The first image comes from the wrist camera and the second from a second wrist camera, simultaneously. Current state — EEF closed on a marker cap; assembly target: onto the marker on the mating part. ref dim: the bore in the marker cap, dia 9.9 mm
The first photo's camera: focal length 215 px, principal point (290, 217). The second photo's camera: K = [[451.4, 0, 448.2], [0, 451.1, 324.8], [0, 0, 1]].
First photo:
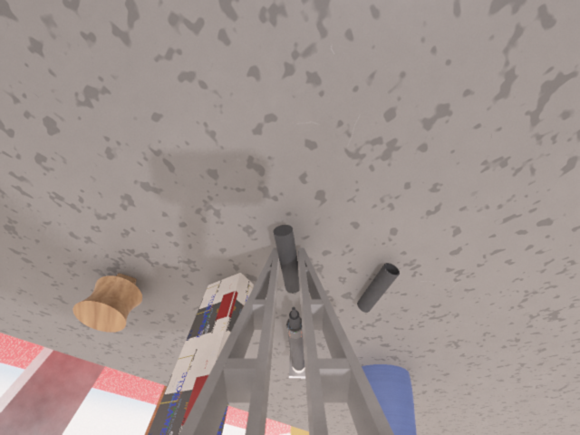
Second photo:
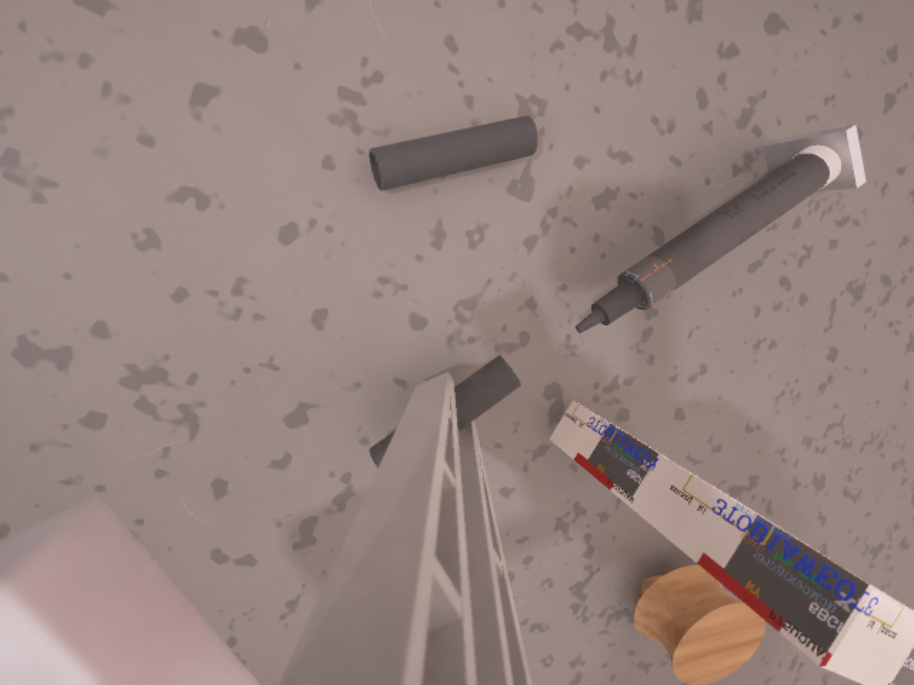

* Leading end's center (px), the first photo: (293, 286)
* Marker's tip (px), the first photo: (293, 308)
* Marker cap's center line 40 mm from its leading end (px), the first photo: (285, 242)
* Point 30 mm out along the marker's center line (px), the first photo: (291, 284)
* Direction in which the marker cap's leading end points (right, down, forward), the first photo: [0.13, 0.84, 0.52]
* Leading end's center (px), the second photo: (510, 370)
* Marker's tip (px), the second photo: (578, 329)
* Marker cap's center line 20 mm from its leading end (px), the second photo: (458, 407)
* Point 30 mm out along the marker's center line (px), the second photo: (502, 381)
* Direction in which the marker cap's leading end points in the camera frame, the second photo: [0.81, -0.58, 0.06]
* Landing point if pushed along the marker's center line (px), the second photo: (574, 326)
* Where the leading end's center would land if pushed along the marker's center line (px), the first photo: (295, 307)
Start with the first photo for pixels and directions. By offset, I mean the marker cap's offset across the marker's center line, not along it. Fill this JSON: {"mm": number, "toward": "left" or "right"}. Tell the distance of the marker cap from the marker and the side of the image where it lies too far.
{"mm": 1.2, "toward": "right"}
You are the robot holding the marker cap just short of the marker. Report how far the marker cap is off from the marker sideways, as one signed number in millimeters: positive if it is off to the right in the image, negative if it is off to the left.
+1.2 mm
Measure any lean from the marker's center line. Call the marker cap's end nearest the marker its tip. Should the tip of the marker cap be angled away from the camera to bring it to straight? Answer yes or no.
yes
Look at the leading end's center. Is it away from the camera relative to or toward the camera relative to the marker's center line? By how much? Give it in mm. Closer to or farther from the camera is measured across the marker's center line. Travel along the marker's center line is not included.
Away, 1.1 mm
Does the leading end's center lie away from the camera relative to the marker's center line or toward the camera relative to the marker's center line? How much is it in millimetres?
Away, 1.1 mm
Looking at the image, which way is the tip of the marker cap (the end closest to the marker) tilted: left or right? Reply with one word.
right
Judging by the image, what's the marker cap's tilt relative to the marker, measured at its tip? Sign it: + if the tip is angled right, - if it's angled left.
4°
